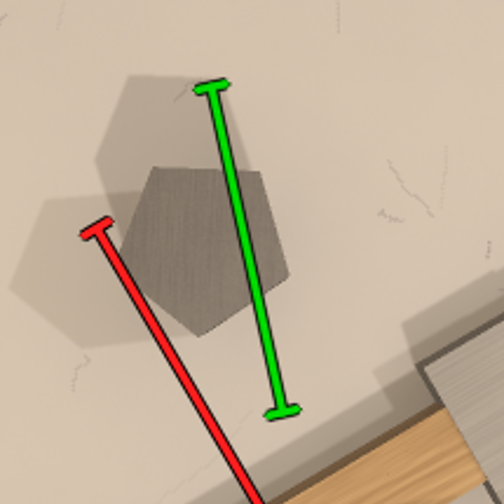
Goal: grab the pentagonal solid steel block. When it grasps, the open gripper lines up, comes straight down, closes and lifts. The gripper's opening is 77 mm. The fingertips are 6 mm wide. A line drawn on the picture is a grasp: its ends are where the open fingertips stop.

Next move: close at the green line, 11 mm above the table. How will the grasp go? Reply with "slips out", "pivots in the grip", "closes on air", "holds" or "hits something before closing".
holds
